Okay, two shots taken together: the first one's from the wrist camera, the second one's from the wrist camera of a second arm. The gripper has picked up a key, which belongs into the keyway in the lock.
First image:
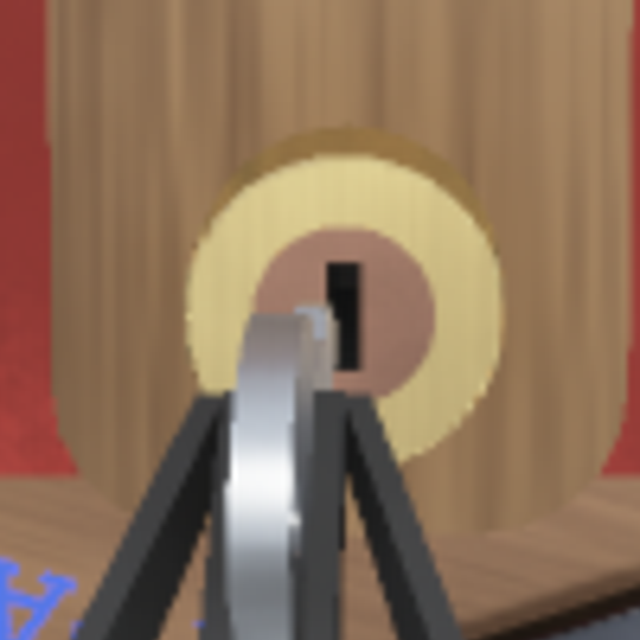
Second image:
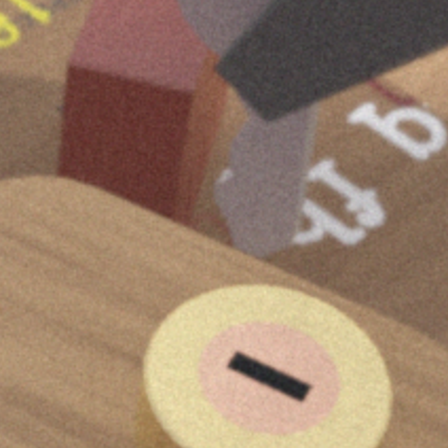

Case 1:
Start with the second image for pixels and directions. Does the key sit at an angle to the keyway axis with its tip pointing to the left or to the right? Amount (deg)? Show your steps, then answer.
Tip at (252, 244)
10 mm back along its center line: (262, 164)
If it were straight, that would be at (269, 164)
The difference has a component of 6.8 px to the left
At about 11.83 px/mm, that's 6.8 / 11.83 = 0.6 mm
Its rear end leans asin(0.6 / 10) = 3° that way, so its tip points to the right
=> 3° right

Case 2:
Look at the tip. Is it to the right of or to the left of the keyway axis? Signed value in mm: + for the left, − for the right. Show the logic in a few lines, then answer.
Tip at (252, 244), keyway at (269, 376)
Gap along the axis ≈ 17.1 mm
Pushed straight in, it lands at (226, 367)
Its miss has a component of 43.9 px to the left
Scale that way ≈ 10.46 px/mm
Offset = 43.9 / 10.46 = 4.2 mm
=> 4.2

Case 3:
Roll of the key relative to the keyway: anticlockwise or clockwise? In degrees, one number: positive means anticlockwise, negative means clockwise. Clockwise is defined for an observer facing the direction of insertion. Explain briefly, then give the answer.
Across its tip, its midline runs from (240, 240) to (264, 249)
Matched to the keyway, that would run from (240, 240) to (264, 249)
So it's rolled about 0°
=> 0

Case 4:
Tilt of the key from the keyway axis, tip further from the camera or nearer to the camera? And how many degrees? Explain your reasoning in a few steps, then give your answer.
If it were straight, the key would be seen about 44° from end-on
It's seen about 43° from end-on
Its rear end leans 44 - 43 = 1° nearer to the camera, so its tip points further from the camera
=> 1° further
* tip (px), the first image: (319, 337)
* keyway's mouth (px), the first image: (343, 316)
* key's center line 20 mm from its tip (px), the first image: (292, 430)
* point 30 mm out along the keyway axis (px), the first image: (329, 467)
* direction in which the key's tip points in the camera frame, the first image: [0.03, -0.02, 1.00]
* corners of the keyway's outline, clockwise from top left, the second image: (236, 350), (313, 385), (302, 403), (225, 367)
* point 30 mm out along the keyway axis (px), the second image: (323, 150)
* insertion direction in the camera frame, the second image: [-0.10, 0.70, 0.71]
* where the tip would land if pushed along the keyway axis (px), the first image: (328, 263)
